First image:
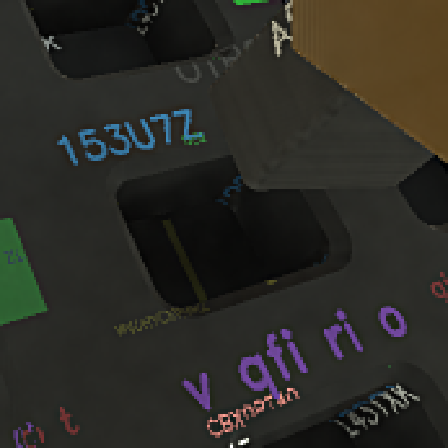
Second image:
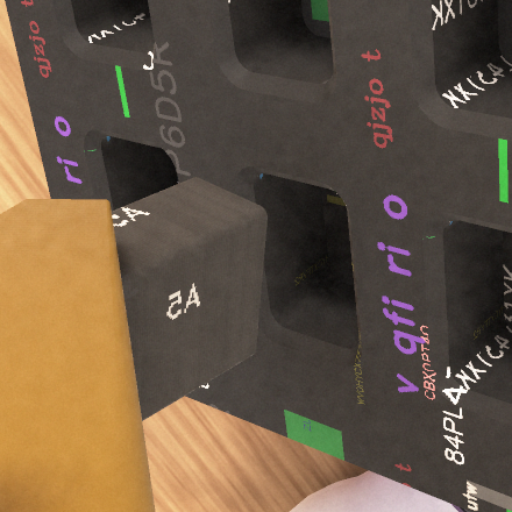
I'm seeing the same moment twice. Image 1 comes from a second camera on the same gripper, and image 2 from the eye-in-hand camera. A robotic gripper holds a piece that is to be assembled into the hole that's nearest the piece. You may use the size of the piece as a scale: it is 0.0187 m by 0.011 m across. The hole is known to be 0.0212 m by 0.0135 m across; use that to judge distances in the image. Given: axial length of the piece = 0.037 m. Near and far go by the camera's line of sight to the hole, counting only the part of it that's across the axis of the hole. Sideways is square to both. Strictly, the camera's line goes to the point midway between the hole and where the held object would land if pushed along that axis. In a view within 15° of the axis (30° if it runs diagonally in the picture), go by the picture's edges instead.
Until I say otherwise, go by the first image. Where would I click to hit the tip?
(302, 138)
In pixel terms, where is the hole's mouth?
(231, 215)
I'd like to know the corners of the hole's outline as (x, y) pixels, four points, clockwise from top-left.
(113, 177), (281, 137), (346, 251), (173, 307)
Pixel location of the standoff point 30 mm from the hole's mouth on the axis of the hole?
(400, 39)
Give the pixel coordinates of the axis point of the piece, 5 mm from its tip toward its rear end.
(333, 109)
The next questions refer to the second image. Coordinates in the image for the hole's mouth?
(298, 268)
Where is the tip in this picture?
(224, 266)
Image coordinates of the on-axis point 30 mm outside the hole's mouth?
(114, 403)
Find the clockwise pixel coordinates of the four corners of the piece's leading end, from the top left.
(192, 173), (269, 208), (256, 357), (185, 319)
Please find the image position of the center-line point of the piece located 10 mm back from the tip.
(160, 299)
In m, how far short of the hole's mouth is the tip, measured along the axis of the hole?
0.0096 m
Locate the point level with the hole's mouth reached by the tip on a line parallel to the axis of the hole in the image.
(279, 229)
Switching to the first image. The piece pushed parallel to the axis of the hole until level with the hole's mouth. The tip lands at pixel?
(257, 185)
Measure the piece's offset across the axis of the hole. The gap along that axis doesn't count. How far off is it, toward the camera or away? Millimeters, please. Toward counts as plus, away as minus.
-5.1 mm
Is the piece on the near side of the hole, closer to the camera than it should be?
No
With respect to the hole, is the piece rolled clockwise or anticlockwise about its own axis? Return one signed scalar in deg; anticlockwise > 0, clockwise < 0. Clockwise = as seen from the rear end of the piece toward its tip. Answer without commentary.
-9
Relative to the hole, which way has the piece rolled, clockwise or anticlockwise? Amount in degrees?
9 degrees clockwise
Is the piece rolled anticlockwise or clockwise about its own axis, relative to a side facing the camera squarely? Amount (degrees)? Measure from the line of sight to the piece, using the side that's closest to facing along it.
31 degrees clockwise
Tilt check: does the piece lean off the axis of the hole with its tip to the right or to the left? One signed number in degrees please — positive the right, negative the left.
-2
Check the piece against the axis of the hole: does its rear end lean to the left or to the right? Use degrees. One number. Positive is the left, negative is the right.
-2
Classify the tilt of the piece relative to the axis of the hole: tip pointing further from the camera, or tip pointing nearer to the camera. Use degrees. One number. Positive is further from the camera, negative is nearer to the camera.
-7
